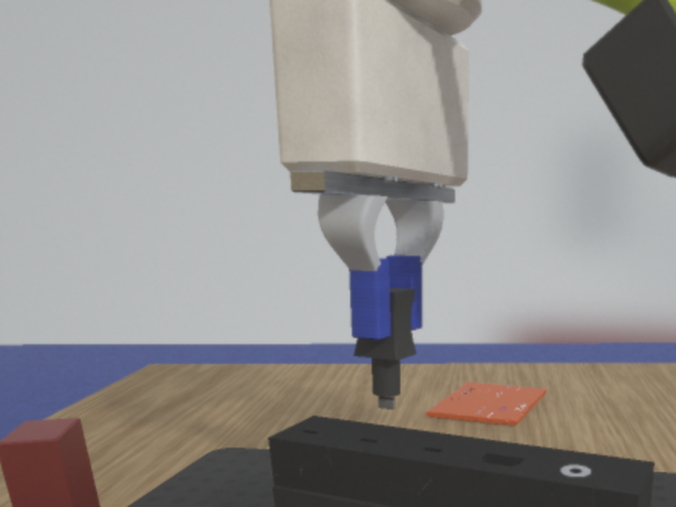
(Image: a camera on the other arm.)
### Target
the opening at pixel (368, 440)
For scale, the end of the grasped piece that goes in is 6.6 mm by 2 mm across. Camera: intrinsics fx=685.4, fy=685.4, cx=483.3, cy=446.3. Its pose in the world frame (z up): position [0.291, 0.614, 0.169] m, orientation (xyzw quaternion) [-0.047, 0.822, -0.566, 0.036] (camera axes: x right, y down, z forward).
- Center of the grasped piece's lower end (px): (386, 408)
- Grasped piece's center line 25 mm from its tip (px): (385, 344)
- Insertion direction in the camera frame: [0.01, 0.93, 0.36]
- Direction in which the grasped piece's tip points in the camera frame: [-0.02, 0.95, 0.31]
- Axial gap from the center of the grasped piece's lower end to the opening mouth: 6.3 mm
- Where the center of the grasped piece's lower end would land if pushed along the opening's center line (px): (387, 423)
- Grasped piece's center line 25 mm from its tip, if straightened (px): (383, 345)
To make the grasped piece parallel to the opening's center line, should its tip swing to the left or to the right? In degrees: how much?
Right, 2°
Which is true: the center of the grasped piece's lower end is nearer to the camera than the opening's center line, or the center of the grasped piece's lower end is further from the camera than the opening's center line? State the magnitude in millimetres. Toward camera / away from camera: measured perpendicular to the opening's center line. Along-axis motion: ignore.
Further, 17.8 mm
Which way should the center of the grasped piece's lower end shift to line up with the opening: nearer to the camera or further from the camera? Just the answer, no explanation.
Nearer
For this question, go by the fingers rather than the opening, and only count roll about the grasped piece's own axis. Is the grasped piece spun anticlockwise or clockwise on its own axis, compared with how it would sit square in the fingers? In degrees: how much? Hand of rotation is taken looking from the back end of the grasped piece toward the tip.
Unclear from this view: somewhere between 37° clockwise and 5° anticlockwise. I'd look again from closer, or from another side.
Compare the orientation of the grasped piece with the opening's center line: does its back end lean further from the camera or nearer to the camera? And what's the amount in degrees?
Further, 3°
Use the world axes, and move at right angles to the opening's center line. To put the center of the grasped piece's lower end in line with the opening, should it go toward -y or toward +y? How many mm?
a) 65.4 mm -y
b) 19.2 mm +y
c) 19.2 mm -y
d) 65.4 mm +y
b
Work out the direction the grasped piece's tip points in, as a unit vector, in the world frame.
[0.02, 0.06, -1.00]
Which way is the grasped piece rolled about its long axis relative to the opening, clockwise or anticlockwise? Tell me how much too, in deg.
Unclear from this view: somewhere between 23° clockwise and 19° anticlockwise. A closer look or another angle would help.
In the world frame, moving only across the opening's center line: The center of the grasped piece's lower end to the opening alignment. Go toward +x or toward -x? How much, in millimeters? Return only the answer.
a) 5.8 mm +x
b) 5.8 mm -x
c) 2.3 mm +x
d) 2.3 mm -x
c
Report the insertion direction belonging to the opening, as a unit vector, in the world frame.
[0.00, 0.00, -1.00]
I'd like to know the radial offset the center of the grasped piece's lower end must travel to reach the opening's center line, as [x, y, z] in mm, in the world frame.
[2.3, 19.2, 0.0]
